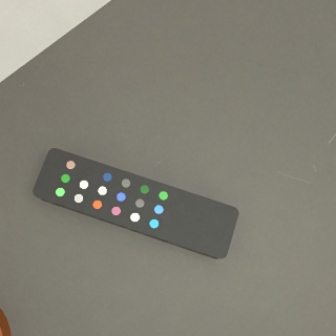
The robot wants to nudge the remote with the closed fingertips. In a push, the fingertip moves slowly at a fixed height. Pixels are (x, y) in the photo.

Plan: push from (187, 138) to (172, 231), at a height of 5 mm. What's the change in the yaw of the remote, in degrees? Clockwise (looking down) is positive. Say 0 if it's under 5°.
28
